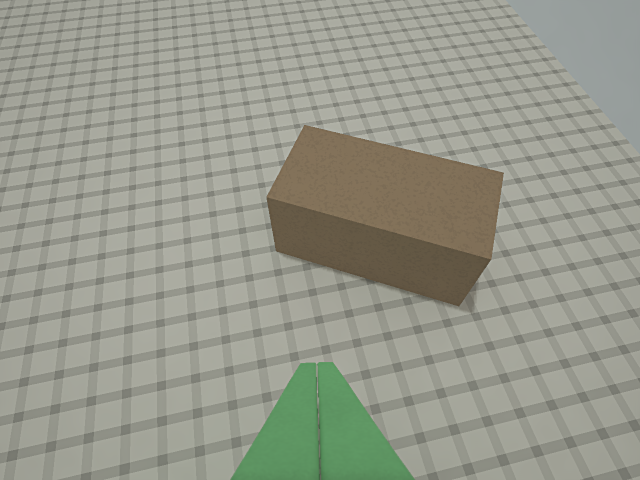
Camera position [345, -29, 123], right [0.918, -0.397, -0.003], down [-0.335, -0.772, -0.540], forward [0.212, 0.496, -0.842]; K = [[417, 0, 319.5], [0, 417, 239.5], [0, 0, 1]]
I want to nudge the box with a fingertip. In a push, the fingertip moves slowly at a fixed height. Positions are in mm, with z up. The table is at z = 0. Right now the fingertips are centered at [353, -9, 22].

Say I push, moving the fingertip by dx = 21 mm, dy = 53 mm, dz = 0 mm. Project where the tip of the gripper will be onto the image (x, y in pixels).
[313, 201]

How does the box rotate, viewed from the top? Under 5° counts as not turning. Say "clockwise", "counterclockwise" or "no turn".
clockwise

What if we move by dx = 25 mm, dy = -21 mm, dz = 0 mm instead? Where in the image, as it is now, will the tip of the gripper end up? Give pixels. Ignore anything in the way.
[459, 437]

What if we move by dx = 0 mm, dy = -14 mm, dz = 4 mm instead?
[342, 455]
